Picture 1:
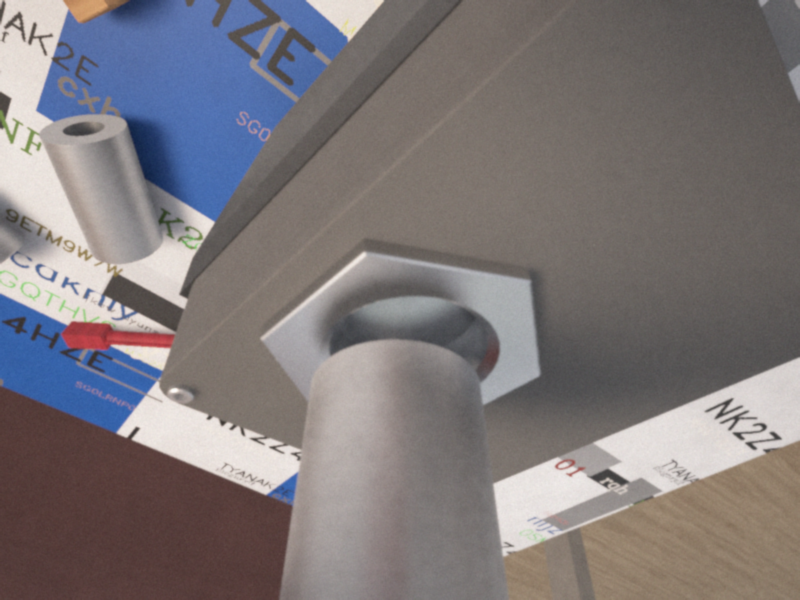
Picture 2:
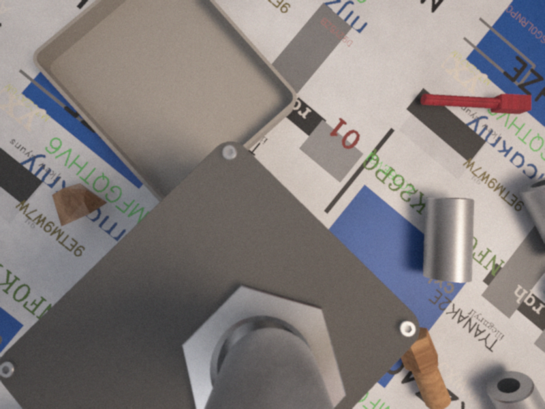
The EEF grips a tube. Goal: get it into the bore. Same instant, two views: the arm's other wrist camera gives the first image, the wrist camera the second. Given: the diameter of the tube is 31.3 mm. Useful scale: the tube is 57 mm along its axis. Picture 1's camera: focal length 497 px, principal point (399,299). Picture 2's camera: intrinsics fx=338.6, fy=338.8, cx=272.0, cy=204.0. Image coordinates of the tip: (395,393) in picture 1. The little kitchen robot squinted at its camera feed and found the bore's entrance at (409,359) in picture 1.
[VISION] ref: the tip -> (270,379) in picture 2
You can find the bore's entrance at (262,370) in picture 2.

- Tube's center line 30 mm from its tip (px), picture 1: (394,570)
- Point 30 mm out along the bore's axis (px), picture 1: (420,514)
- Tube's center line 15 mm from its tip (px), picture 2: (269,402)
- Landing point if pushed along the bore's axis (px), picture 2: (271,370)
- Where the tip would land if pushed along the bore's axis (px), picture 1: (394,359)
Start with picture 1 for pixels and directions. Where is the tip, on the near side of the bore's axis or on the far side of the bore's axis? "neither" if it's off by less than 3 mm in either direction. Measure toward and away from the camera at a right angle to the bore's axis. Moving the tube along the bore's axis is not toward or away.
neither
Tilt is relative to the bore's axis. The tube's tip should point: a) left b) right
a
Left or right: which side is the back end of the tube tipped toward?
Left
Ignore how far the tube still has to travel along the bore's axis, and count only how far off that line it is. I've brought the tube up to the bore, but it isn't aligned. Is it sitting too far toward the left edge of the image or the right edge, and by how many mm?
The left edge, 3.0 mm
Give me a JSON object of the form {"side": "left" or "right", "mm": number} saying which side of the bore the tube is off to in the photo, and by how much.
{"side": "left", "mm": 3.0}
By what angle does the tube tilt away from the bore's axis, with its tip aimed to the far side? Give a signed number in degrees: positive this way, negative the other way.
0
